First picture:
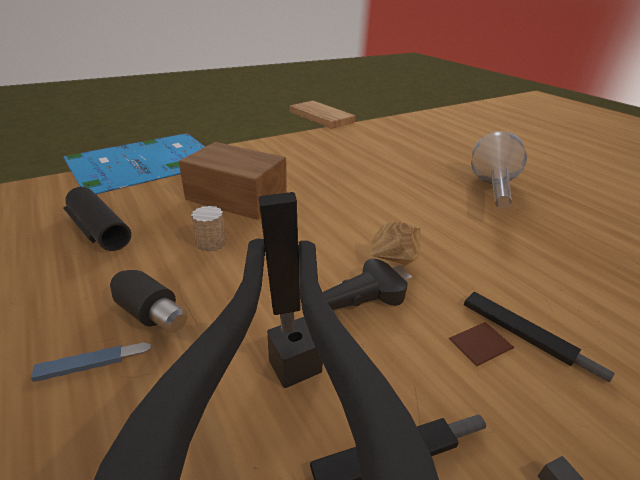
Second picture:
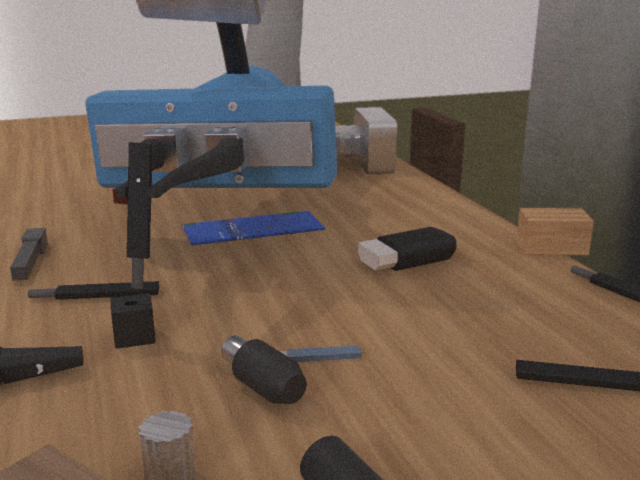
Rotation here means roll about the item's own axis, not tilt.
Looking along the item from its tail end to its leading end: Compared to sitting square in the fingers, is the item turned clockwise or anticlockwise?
anticlockwise
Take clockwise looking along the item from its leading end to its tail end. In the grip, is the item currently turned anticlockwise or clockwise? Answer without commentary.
clockwise
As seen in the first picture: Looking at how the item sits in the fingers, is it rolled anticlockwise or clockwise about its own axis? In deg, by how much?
10° anticlockwise
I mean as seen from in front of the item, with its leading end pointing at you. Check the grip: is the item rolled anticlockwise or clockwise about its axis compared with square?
clockwise
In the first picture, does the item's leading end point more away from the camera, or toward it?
away
